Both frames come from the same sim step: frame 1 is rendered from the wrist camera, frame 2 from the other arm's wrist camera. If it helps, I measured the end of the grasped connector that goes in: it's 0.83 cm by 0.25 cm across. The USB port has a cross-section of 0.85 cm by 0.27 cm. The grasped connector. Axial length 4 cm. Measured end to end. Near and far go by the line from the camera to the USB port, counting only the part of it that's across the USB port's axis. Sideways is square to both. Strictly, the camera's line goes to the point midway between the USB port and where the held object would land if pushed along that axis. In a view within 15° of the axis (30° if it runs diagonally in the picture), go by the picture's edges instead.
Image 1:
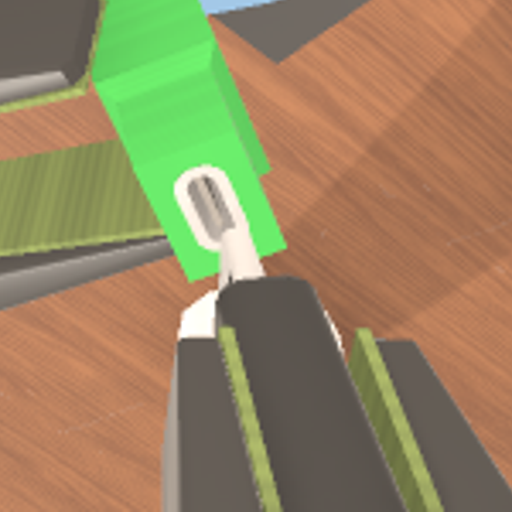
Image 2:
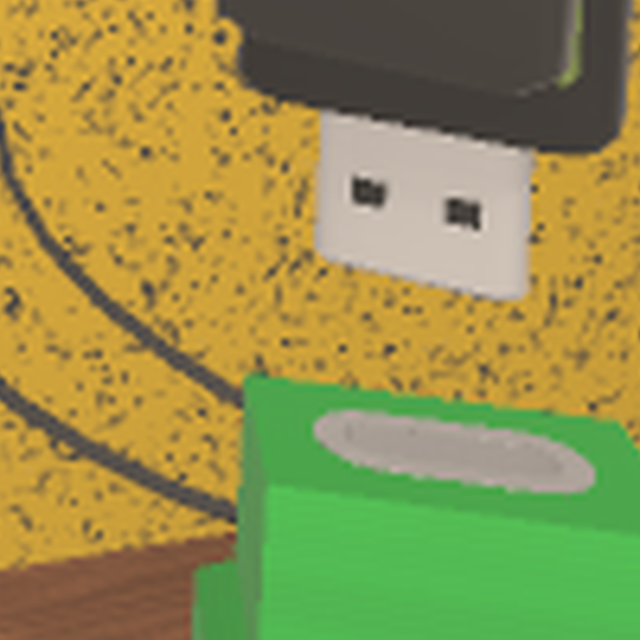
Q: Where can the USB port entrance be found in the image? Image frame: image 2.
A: (452, 451)
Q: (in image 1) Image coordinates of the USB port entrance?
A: (211, 209)
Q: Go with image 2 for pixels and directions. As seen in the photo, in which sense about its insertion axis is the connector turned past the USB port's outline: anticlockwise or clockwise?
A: clockwise
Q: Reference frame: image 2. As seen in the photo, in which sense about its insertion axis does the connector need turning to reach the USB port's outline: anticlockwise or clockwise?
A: anticlockwise
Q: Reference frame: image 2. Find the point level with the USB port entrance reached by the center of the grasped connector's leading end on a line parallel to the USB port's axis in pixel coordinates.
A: (407, 440)
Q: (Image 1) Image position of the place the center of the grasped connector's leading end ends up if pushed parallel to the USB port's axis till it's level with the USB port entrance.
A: (210, 195)
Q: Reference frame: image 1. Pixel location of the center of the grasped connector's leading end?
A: (233, 262)
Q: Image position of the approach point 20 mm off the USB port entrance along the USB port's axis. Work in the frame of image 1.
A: (289, 439)
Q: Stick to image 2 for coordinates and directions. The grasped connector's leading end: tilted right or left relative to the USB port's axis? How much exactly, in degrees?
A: 0 degrees
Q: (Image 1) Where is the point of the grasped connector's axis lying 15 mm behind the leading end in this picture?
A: (297, 451)
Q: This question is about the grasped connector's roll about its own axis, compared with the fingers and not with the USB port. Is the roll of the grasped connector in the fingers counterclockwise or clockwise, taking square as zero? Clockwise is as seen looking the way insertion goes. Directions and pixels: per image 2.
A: Counterclockwise
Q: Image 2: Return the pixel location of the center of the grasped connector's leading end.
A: (417, 274)
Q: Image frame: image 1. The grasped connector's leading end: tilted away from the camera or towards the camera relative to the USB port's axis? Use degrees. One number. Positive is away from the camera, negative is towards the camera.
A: 0
